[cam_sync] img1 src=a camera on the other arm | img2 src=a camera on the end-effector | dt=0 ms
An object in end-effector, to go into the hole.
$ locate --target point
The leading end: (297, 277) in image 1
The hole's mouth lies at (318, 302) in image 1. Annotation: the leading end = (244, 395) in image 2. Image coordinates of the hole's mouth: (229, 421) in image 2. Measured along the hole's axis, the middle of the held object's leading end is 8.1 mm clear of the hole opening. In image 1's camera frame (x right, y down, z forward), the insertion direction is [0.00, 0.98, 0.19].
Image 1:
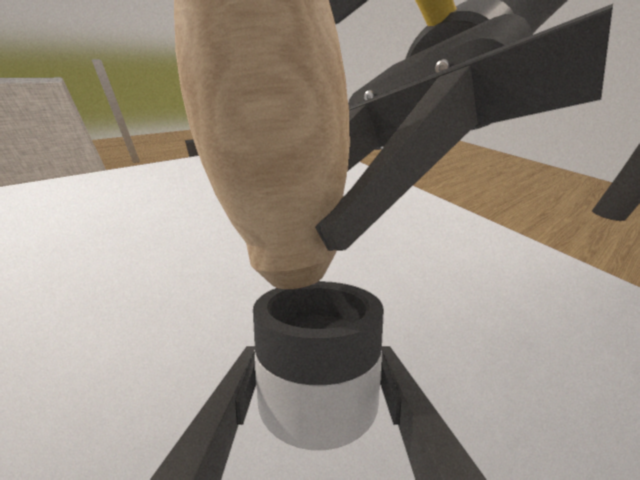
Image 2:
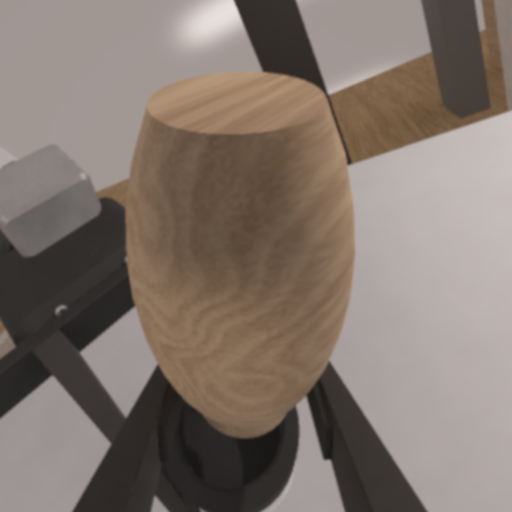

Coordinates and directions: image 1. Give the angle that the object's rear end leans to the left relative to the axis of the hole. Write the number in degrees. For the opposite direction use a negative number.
8

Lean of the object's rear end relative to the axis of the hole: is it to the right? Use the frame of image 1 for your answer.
No

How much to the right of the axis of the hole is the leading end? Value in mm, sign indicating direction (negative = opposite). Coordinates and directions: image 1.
-6

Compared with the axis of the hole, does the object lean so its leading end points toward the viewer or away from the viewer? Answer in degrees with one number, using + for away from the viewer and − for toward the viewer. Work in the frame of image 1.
3

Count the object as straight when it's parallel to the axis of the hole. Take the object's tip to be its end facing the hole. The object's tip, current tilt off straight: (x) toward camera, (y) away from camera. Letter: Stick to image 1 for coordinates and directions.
y

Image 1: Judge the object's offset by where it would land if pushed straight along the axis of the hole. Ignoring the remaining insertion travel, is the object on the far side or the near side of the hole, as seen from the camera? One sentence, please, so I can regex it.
It is on the far side.

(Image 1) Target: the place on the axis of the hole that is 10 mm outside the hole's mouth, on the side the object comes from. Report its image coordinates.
(318, 272)

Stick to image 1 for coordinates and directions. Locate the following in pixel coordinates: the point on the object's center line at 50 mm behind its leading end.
(269, 100)

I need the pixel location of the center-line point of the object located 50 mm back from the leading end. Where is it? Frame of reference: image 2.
(240, 271)

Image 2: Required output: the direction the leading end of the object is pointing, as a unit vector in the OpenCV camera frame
[0.03, 0.81, 0.59]

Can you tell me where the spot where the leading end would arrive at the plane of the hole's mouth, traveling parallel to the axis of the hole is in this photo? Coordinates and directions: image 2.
(245, 404)

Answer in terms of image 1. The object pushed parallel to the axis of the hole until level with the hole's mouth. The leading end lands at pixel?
(297, 301)

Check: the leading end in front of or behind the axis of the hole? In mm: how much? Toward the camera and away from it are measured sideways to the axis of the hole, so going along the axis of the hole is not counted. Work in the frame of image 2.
Behind, 3 mm

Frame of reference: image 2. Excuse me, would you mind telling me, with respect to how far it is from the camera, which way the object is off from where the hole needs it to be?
Too far from the camera

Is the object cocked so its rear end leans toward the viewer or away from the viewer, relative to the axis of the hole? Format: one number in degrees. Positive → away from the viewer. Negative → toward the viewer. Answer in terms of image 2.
6

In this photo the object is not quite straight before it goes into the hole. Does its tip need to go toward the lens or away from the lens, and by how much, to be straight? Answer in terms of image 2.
Away from the lens, 6°
